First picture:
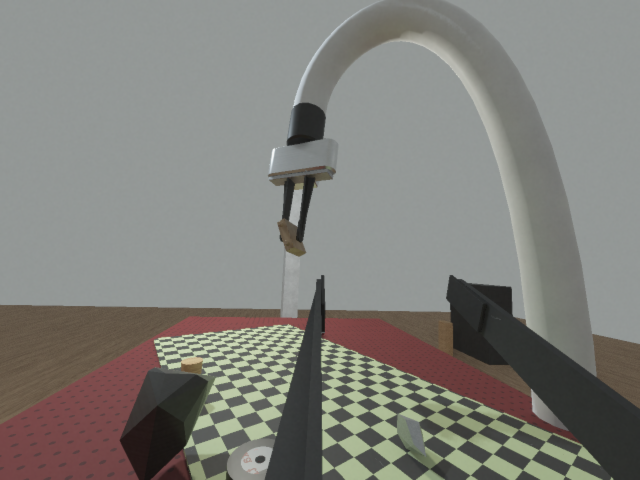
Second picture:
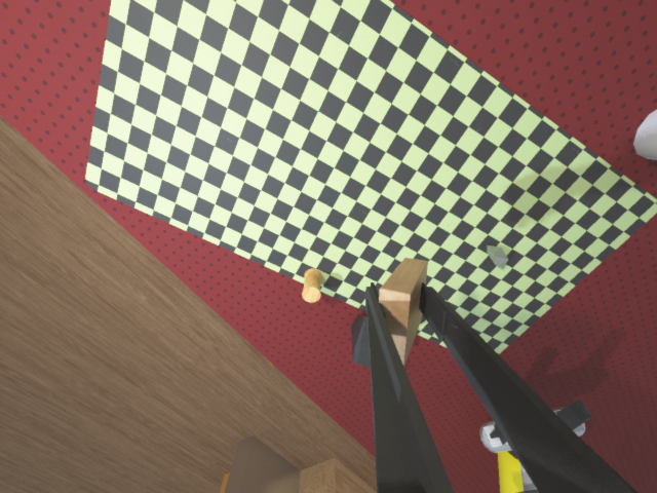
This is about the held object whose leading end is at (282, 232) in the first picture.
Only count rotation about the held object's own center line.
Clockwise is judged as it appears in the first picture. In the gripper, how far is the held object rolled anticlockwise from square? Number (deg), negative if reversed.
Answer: 28.3
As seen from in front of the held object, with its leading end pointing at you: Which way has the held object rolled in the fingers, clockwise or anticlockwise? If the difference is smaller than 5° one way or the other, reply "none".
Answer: Anticlockwise
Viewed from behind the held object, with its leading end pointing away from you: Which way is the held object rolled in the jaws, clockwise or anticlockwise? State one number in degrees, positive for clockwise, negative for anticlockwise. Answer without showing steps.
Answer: 28.3
